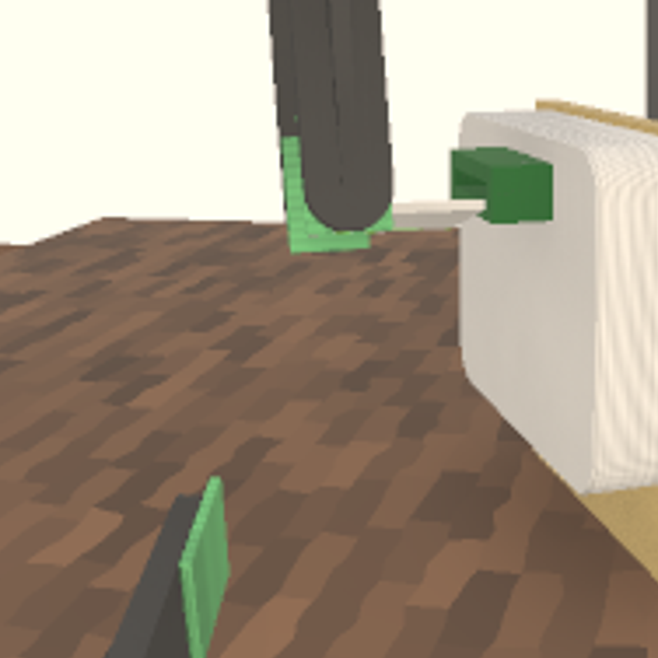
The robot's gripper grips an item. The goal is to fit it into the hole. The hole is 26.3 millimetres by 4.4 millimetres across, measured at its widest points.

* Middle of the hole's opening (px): (470, 184)
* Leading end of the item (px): (469, 214)
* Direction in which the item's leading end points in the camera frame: [0.97, -0.05, 0.24]
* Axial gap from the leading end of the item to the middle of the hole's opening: 8 mm
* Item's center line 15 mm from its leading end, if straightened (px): (398, 218)
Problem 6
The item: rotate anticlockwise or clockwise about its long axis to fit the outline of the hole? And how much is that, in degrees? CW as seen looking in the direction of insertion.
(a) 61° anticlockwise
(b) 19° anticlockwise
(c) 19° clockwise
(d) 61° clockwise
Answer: c
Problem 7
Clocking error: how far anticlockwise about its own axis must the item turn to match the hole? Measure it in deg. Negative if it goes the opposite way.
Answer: -19
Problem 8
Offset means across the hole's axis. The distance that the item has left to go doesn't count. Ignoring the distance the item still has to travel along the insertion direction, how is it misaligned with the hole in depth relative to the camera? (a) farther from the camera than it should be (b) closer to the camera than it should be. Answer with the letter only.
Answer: b
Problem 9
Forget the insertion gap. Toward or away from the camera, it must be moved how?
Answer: Away from the camera
